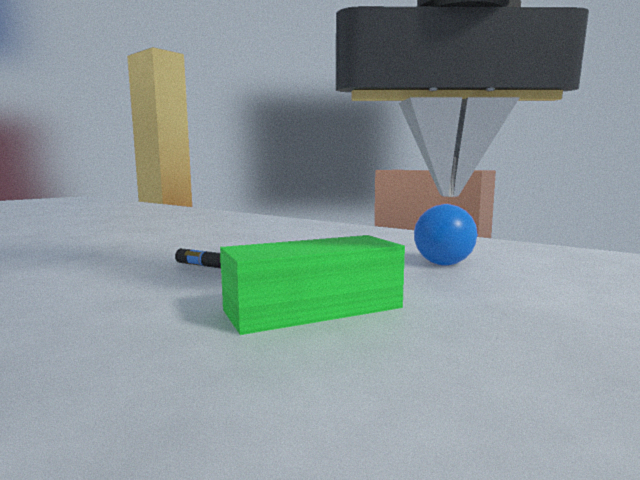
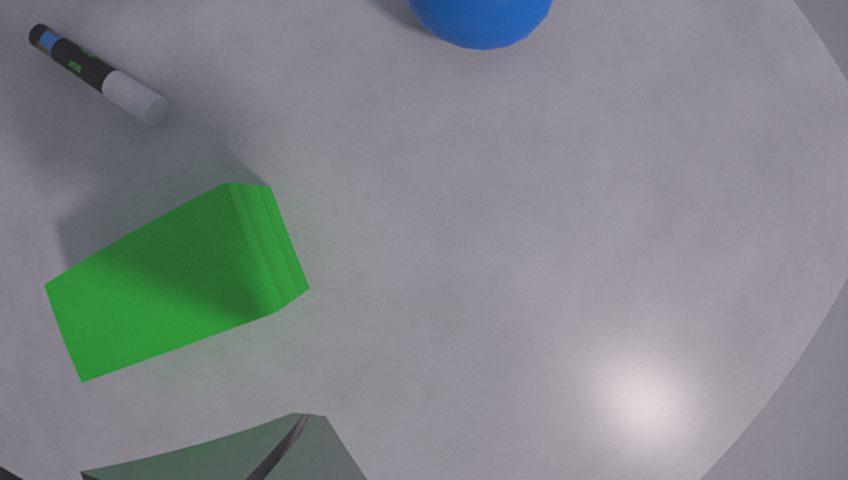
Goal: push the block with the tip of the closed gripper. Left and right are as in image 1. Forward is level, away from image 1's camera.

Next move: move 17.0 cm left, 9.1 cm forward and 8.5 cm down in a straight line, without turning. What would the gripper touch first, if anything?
The block
